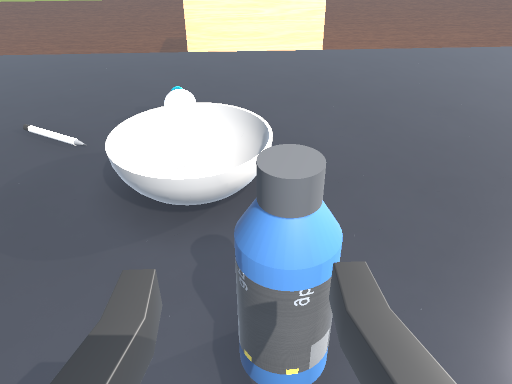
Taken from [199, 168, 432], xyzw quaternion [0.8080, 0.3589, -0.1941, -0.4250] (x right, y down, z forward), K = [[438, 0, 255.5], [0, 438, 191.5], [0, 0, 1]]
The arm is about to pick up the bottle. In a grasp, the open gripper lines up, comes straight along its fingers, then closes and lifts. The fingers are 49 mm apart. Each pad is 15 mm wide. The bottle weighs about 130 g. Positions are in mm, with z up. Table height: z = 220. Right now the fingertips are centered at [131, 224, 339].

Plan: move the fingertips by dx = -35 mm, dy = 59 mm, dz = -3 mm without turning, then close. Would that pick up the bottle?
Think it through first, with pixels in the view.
Open fingertips: [239, 173] and [357, 170]
Their height above the table: 116 mm
Way in: clear.
The fingers overlap it by 16 mm from their tips.
Width at the pads: 27 mm
Once gripped, the pads press on it head-on.
Weight: about 130 g
Center of mass: [285, 284]
The pads can hold that.
Answer: Yes.

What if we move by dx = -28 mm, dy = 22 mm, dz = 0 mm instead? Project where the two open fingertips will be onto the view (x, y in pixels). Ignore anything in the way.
[171, 212] and [310, 208]

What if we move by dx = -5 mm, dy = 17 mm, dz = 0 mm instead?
[197, 252] and [353, 246]

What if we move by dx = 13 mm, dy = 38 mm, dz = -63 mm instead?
[281, 369] and [404, 363]

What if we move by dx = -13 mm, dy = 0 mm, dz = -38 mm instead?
[153, 344] and [292, 338]
